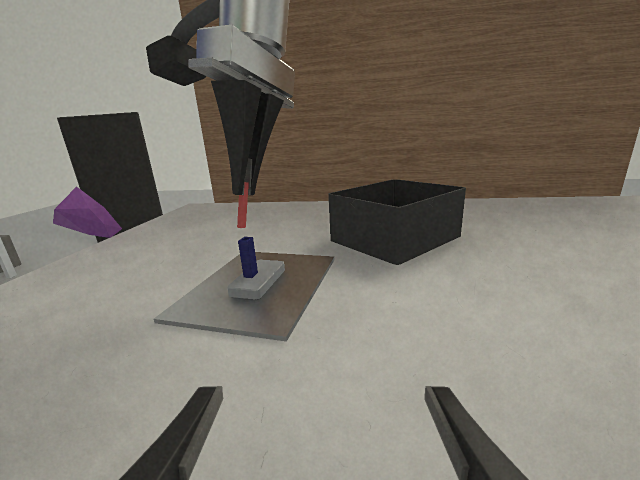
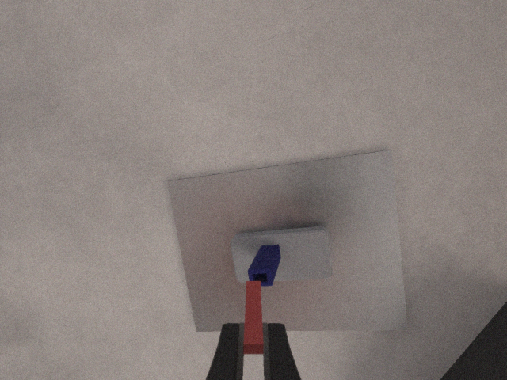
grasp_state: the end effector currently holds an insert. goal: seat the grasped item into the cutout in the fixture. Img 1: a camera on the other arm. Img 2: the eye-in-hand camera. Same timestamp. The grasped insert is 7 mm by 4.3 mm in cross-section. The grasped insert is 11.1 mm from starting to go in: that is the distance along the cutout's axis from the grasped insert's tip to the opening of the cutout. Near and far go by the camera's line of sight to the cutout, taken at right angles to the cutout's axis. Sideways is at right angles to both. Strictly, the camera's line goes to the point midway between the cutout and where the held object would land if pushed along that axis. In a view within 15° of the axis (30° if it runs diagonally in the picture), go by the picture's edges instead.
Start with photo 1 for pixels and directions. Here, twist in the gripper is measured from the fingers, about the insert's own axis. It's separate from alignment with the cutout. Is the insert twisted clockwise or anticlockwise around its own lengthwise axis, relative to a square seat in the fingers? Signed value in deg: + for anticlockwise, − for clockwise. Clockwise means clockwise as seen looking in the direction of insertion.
0
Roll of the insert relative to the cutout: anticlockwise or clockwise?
clockwise
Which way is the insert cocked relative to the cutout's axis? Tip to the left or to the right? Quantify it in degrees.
11° left
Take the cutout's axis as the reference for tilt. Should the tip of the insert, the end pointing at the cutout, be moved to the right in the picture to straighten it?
Yes
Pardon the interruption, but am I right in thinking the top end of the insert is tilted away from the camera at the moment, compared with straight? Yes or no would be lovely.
Yes
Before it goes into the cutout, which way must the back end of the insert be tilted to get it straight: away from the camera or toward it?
The back end must be tilted 6° toward the camera.
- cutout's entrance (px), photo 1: (245, 238)
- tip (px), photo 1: (241, 227)
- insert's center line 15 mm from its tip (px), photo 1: (242, 211)
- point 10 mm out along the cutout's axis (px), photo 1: (244, 228)
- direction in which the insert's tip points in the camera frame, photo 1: [-0.11, 0.97, 0.20]
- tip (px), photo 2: (253, 284)
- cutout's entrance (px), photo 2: (259, 278)
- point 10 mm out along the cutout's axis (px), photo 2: (256, 287)
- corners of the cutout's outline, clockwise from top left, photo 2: (252, 274), (266, 273), (267, 282), (253, 282)
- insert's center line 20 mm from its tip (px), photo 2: (253, 311)
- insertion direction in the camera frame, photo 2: [0.21, -0.17, 0.96]
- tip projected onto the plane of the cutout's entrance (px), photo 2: (257, 274)
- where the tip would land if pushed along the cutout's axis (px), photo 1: (243, 239)
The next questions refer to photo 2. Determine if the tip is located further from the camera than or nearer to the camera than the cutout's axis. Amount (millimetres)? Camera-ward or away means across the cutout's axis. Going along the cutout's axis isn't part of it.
1.3 mm nearer
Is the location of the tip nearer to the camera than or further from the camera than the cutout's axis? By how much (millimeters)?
1.3 mm nearer
